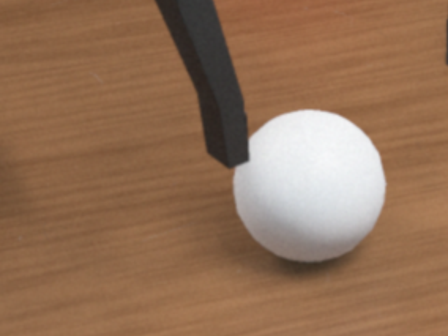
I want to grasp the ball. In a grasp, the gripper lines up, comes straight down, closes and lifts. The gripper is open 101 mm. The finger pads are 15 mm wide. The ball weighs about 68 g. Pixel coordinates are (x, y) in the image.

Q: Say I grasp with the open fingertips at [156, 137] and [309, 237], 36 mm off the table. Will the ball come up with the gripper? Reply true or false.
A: false
